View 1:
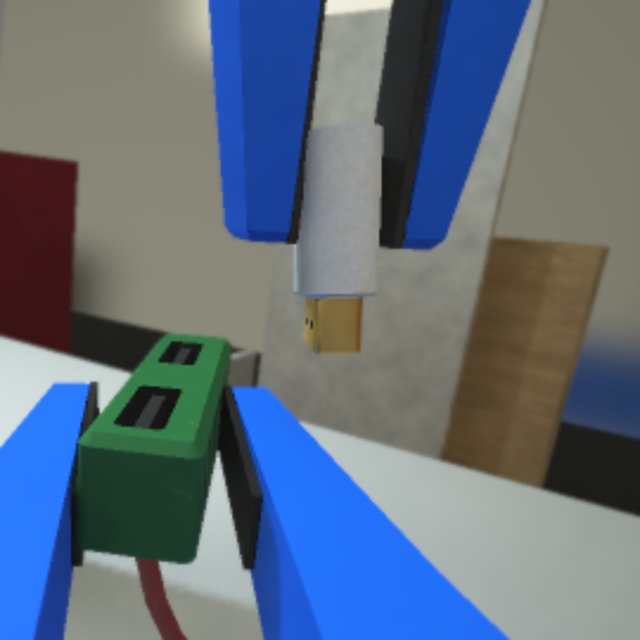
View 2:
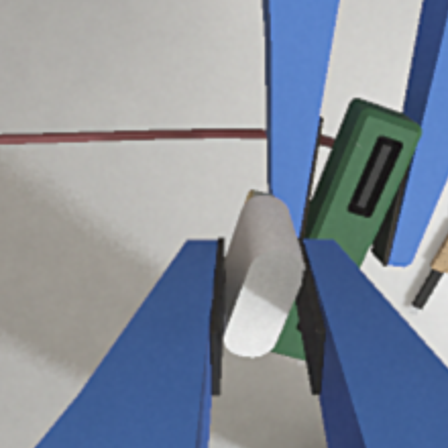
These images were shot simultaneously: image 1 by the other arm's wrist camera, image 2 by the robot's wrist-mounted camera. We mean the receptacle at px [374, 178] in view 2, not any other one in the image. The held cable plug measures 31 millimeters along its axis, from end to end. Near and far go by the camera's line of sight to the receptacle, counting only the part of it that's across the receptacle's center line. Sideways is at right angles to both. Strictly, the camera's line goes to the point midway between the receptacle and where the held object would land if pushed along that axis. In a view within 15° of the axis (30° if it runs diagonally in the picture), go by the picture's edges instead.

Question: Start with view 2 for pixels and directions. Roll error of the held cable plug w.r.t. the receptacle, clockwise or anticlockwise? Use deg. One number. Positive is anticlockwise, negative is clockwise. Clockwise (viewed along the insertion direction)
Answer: 1
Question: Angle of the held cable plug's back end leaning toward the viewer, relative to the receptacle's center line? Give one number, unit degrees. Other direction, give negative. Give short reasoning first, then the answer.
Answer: If it were straight, the held cable plug would be seen about 23° from end-on
It's seen about 30° from end-on
Its back end leans 30 - 23 = 7° away from the viewer, so its tip points toward the viewer
=> -7
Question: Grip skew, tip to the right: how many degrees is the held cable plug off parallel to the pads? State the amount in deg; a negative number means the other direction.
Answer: -4
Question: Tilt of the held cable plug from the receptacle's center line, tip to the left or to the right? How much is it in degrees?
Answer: left, 1 degree
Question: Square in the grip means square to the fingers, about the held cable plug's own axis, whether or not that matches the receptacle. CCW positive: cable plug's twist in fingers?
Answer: -17°
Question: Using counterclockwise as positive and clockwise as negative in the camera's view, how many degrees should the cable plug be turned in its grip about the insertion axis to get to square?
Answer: +17°
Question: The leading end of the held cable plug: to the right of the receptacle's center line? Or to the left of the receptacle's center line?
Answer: left
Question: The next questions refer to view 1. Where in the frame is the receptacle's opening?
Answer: (150,405)
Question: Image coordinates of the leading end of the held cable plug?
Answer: (330,346)
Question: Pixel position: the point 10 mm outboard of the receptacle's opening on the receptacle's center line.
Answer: (154,336)
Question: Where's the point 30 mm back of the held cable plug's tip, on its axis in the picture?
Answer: (335,150)
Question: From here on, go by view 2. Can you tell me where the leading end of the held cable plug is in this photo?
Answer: (249,228)
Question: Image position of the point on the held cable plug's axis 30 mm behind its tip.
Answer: (262,303)
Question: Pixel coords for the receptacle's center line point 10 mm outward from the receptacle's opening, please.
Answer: (384,191)
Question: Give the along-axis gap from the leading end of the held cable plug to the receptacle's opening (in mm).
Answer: 7.1 mm
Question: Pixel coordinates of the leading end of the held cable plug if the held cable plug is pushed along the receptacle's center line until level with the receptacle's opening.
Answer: (249,217)
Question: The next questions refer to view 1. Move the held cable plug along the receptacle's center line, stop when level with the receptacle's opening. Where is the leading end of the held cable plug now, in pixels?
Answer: (324,388)
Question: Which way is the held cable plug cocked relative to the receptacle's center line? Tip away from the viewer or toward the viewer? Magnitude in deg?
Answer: toward, 5 degrees
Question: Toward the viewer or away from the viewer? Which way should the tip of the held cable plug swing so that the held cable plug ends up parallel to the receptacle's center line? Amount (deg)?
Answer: away, 5 degrees
